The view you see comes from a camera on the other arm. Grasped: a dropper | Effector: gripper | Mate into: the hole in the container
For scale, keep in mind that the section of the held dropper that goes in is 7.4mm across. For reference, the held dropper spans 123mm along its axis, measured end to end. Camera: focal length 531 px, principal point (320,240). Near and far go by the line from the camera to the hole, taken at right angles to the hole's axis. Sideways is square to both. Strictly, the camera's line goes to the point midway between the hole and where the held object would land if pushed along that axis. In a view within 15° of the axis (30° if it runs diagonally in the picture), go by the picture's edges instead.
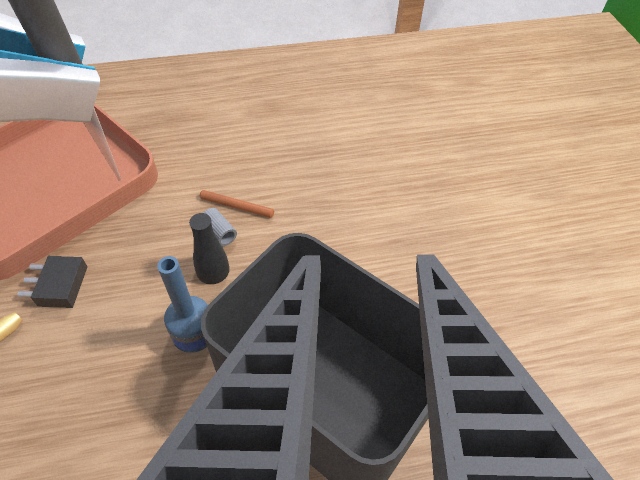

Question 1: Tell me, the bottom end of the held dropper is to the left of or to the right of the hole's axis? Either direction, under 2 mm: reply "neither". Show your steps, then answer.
Tip at (119,179), hole at (167,264)
Gap along the axis ≈ 76.2 mm
Pushed straight in, it lands at (156,269)
Its miss has a component of 12.0 px left
Scale that way ≈ 1.77 px/mm
Offset = 12.0 / 1.77 = 6.8 mm
=> left
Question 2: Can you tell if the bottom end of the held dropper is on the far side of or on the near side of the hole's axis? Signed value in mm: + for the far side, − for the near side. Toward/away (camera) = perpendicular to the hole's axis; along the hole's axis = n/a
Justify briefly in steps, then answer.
Tip at (119,179), hole at (167,264)
Gap along the axis ≈ 76.2 mm
Pushed straight in, it lands at (156,269)
Its miss has a component of 0.2 px to the near side
Scale that way ≈ 1.37 px/mm
Offset = 0.2 / 1.37 = 0.1 mm
=> -0.1
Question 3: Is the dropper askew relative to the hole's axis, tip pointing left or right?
right
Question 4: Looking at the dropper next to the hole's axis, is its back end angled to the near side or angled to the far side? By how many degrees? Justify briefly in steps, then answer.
If it were straight, the dropper would be seen about 46° from end-on
It's seen about 39° from end-on
Its back end leans 46 - 39 = 7° to the near side, so its tip points to the far side
=> near side, 7°
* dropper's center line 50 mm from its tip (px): (82,104)
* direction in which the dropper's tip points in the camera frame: [-0.04, 0.49, 0.87]
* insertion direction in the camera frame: [-0.02, 0.60, 0.80]
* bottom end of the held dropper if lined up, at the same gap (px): (134,174)
